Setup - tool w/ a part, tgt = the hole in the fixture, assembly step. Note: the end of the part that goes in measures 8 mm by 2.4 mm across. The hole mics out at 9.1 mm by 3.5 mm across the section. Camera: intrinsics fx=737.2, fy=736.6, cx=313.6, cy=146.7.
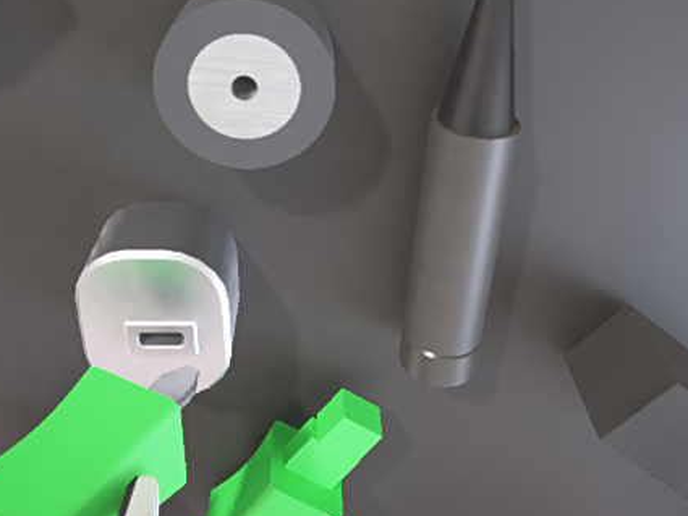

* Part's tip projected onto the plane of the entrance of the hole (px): (195, 356)

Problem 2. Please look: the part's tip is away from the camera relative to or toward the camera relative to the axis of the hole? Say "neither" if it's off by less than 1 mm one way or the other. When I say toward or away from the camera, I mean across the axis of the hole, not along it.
Away

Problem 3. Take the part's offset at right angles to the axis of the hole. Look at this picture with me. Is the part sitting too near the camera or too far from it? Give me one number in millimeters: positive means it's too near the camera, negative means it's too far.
-2.4 mm

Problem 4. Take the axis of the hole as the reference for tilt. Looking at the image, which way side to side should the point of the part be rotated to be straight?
Left
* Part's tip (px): (193, 369)
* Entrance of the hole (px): (161, 340)
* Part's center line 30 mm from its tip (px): (79, 483)
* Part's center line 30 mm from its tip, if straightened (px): (164, 506)

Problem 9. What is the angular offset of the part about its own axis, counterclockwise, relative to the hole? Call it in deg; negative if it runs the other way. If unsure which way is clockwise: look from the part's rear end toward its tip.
0
